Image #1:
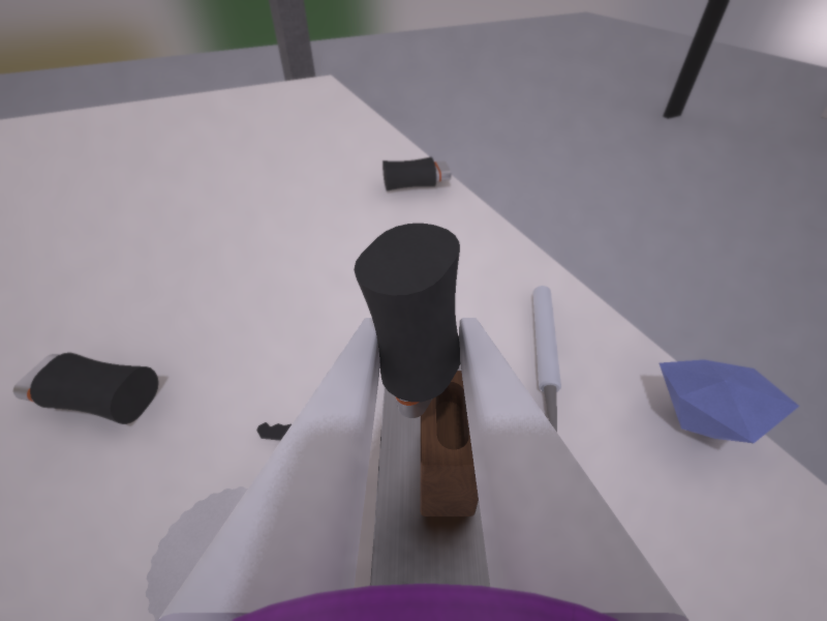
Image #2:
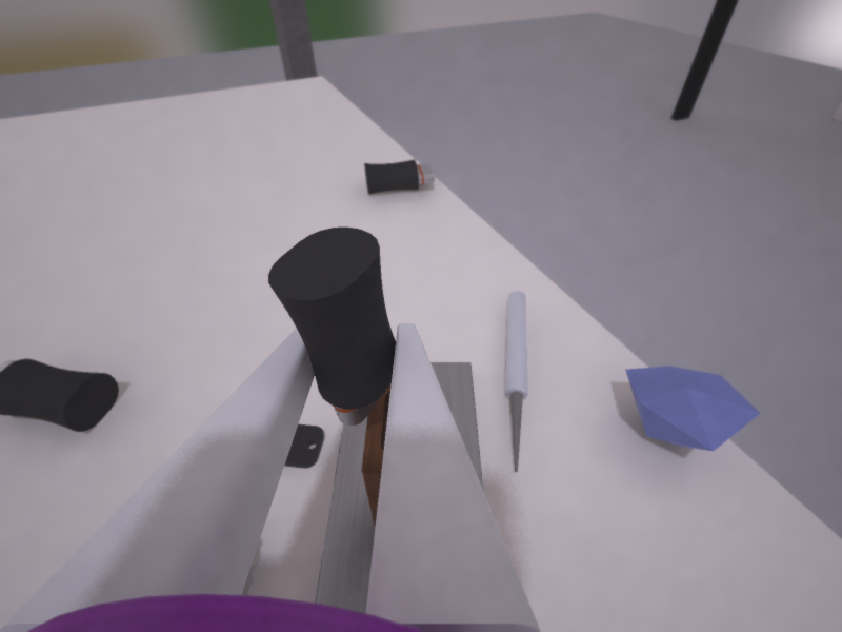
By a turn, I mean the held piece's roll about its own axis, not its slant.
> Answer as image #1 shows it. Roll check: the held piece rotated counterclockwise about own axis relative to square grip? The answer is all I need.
No

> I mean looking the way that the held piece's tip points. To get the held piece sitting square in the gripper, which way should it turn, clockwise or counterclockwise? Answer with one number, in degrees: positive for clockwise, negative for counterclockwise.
-29
